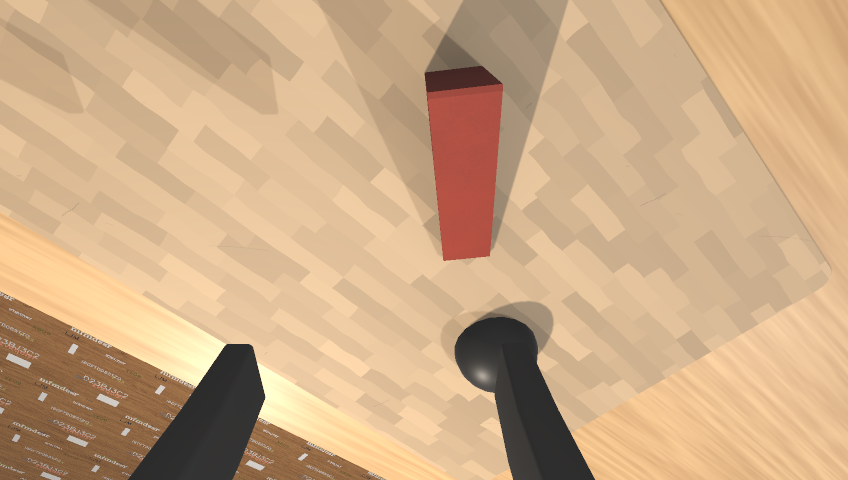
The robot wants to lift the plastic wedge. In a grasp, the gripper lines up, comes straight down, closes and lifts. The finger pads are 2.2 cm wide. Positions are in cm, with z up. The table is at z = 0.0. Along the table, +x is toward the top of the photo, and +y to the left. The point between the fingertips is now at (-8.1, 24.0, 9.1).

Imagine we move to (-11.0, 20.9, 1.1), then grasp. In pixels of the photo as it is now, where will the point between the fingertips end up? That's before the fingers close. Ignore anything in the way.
(460, 288)

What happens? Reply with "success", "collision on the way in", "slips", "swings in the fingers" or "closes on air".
closes on air

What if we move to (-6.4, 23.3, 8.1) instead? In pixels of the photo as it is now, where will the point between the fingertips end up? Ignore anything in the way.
(404, 301)

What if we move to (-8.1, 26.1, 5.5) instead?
(328, 294)

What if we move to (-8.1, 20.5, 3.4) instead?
(478, 261)
